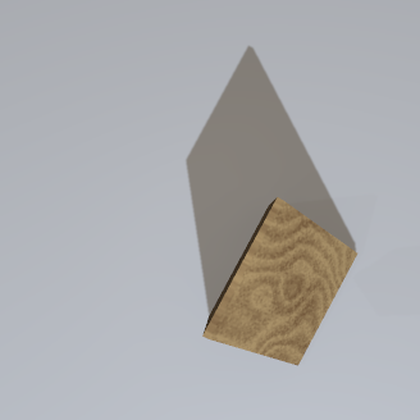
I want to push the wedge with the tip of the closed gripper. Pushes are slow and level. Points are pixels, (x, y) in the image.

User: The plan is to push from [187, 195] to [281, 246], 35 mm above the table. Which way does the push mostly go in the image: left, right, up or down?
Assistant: right

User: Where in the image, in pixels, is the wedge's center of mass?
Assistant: [272, 280]

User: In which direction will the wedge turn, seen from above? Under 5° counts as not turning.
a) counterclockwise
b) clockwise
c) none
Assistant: b
